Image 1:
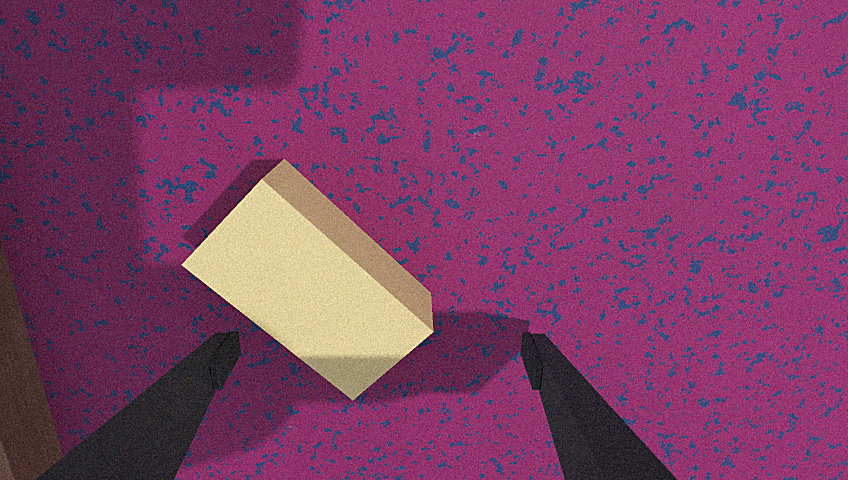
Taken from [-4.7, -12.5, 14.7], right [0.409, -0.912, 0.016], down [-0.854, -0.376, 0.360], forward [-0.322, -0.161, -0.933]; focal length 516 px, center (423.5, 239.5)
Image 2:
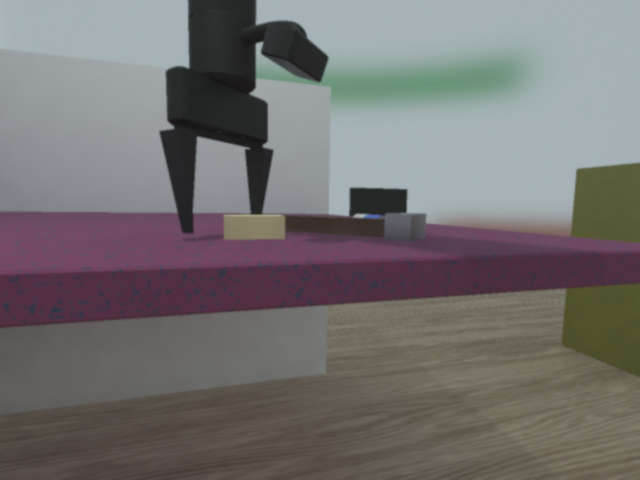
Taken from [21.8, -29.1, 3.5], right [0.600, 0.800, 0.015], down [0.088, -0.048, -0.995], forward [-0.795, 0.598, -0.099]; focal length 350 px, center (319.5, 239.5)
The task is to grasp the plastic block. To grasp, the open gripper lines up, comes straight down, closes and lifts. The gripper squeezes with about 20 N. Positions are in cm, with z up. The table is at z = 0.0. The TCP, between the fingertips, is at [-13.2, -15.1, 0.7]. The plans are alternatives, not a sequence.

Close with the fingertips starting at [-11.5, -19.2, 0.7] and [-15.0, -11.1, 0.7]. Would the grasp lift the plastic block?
No

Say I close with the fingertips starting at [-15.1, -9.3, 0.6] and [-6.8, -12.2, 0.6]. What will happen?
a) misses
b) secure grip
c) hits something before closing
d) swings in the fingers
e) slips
b

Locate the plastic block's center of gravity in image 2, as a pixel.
[253, 226]
